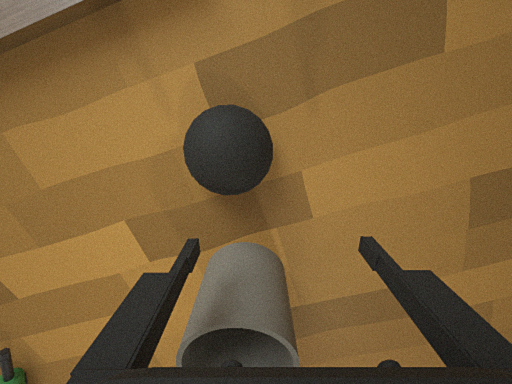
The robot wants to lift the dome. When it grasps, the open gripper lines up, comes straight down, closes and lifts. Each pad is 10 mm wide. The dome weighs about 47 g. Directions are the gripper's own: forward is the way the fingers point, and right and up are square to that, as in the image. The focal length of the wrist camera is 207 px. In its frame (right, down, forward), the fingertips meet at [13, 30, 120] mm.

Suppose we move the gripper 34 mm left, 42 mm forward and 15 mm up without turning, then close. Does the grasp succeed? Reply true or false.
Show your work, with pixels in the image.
Open fingertips: [167, 195] and [290, 193]
Their height above the table: 15 mm
Way in: clear.
The fingers overlap it by 8 mm from their tips.
They meet a corner or a slope.
That's too steep for friction to hold.
Answer: false
